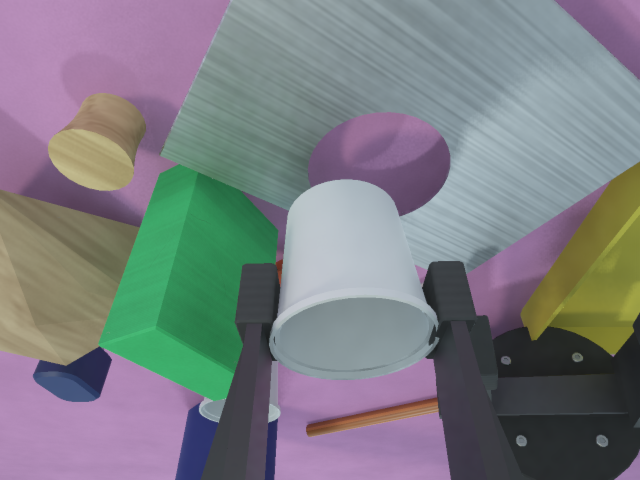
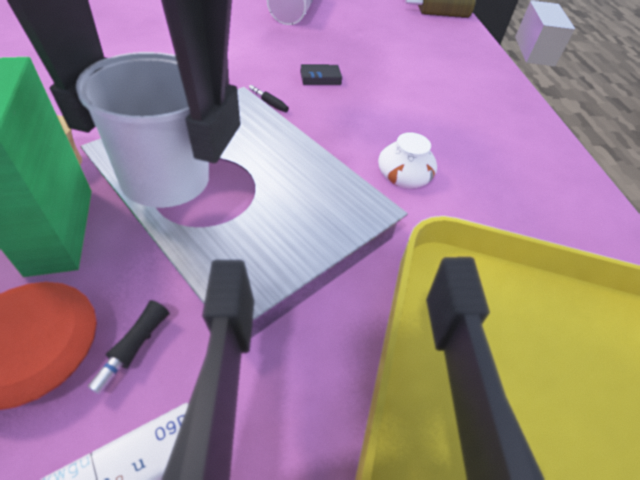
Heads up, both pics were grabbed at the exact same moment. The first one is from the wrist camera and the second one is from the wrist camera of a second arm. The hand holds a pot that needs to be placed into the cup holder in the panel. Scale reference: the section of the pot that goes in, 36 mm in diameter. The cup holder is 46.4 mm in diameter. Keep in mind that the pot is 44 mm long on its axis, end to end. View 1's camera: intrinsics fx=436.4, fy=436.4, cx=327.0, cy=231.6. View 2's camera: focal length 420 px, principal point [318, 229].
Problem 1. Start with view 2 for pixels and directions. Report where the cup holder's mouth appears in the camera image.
[205, 189]

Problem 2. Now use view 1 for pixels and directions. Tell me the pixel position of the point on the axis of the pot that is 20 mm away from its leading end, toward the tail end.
[347, 270]

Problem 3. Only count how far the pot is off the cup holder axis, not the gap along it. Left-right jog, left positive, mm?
-13.0 mm

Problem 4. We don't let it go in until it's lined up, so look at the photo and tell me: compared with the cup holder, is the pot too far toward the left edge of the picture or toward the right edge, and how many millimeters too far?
Toward the left edge, 13.0 mm

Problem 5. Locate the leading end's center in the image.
[342, 221]

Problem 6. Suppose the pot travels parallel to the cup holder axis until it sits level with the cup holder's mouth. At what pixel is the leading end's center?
[341, 195]

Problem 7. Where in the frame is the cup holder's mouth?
[378, 173]

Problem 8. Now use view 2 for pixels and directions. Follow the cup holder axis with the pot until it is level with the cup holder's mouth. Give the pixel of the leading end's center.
[170, 197]

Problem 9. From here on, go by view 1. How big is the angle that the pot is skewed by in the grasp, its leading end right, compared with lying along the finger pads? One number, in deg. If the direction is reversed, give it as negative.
-2

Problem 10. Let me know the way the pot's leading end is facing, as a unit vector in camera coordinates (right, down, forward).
[-0.05, -0.73, 0.68]

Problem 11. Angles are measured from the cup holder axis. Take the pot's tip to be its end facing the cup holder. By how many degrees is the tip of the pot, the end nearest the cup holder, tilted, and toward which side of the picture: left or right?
3° to the left

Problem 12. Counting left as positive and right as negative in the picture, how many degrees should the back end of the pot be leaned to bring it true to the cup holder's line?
3°

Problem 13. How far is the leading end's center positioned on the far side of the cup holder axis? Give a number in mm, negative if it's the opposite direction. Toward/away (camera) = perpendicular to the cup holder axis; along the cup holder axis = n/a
8.6

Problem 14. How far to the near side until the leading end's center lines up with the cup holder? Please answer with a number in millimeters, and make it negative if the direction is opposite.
8.6

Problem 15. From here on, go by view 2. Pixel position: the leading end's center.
[165, 177]

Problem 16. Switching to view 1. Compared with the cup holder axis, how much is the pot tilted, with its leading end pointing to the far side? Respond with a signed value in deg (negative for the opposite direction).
2

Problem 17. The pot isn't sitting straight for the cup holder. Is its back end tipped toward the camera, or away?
Toward

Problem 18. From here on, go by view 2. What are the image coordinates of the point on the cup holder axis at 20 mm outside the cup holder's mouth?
[199, 155]
